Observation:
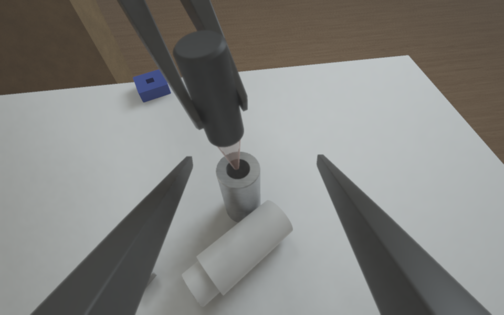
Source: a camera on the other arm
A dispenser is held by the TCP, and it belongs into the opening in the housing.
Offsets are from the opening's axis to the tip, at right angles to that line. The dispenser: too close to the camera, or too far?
Too close
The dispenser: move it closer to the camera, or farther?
Farther
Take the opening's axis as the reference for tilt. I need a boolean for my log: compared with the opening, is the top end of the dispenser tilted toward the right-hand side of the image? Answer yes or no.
no
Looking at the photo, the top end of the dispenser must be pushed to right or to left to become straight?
right
